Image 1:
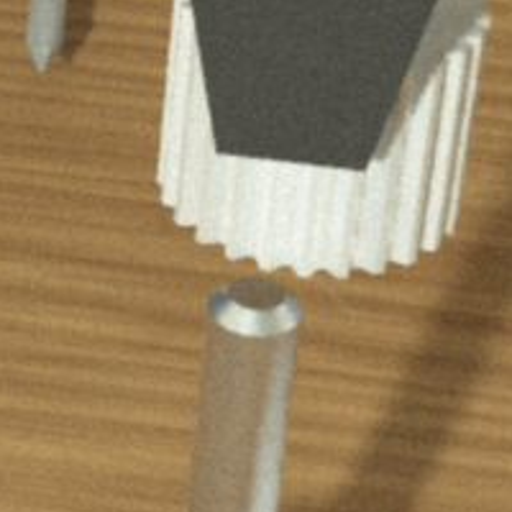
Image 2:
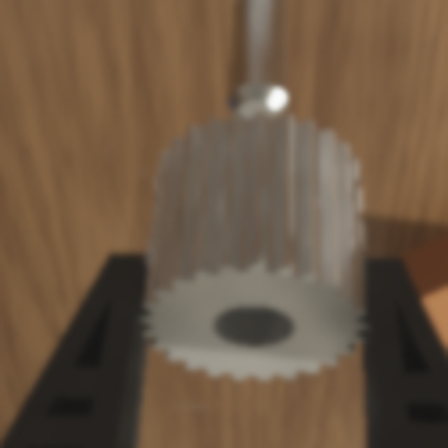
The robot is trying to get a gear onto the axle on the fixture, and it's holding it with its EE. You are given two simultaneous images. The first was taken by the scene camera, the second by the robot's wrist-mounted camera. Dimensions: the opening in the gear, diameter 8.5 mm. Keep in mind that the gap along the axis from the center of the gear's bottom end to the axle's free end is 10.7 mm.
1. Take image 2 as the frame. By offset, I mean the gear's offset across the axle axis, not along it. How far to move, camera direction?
3.1 mm away from the camera.
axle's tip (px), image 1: [256, 293]
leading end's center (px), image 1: [308, 190]
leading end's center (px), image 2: [258, 173]
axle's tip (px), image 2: [256, 112]
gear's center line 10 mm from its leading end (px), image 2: [256, 255]
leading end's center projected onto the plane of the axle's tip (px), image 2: [261, 96]
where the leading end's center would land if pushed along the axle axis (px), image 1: [294, 303]

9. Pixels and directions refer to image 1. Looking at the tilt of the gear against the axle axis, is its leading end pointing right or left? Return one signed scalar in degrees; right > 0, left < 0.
0
